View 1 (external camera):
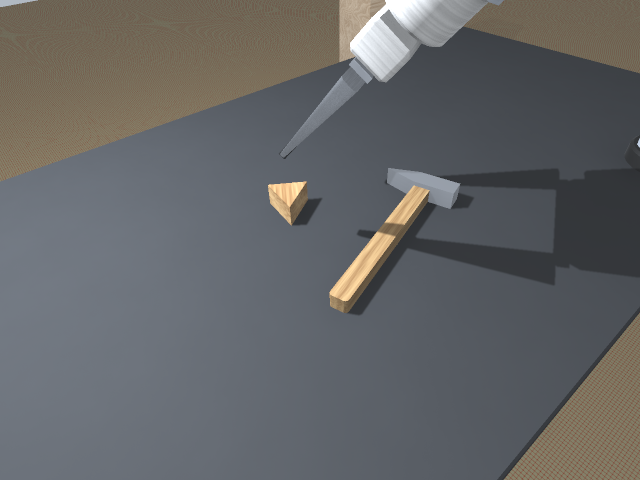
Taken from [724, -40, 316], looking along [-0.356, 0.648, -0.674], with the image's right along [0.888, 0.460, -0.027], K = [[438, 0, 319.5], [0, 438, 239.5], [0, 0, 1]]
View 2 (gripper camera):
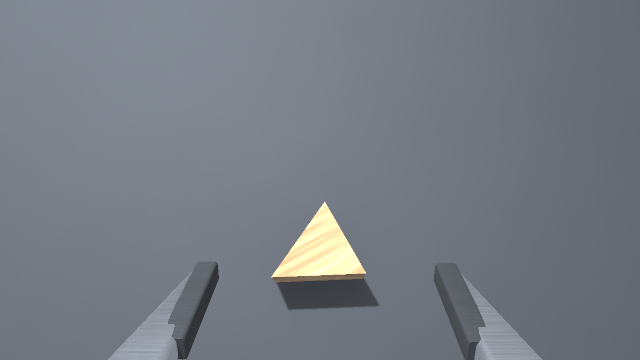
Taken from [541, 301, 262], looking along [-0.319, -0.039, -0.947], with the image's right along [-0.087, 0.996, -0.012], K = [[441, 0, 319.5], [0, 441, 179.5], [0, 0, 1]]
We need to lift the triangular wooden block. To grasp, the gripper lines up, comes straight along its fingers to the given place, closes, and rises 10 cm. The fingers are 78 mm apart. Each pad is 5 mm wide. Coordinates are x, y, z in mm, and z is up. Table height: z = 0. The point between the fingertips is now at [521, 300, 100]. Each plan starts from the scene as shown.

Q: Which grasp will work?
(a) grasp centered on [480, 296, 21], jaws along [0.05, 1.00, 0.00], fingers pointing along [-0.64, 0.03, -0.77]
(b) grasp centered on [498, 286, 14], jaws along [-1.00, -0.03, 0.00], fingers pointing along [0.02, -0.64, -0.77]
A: (b)

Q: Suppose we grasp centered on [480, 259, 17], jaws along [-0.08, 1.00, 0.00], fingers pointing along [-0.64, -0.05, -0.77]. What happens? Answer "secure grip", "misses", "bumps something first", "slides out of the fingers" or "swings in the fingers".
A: bumps something first

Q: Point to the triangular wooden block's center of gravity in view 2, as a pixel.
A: [321, 253]

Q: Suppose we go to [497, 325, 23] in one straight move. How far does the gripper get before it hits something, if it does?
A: About 78 mm

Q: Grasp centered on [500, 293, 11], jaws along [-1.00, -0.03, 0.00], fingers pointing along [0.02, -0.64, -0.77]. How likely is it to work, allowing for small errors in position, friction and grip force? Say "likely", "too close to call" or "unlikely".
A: likely

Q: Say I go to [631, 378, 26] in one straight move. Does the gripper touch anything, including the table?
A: No

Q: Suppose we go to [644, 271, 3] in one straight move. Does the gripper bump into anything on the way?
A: Yes
